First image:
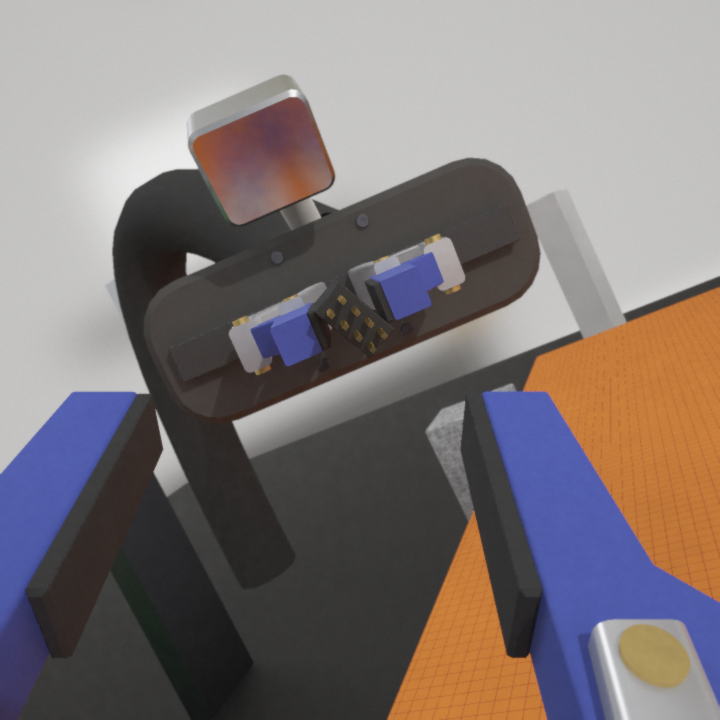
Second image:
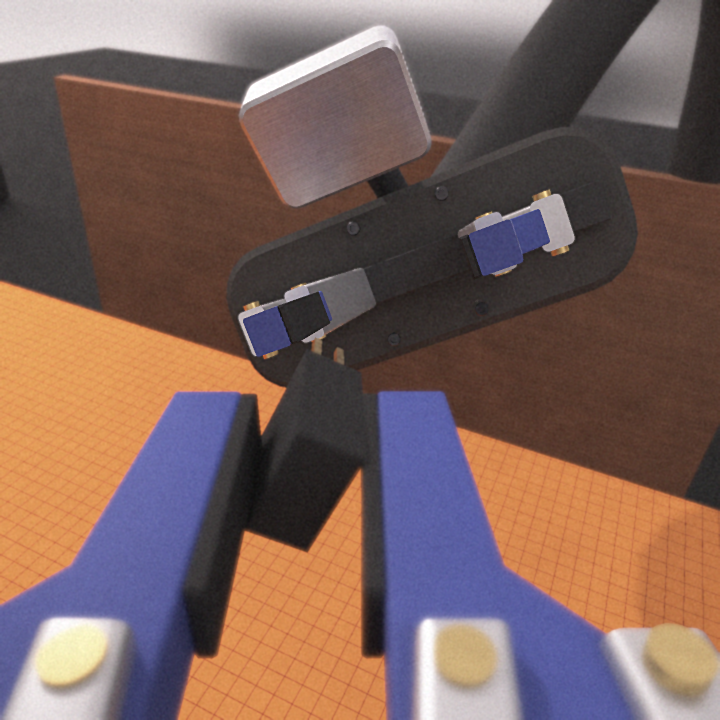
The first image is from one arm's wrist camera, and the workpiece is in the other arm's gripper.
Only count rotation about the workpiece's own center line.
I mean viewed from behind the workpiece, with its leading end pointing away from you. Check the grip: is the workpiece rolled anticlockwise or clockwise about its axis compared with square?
clockwise
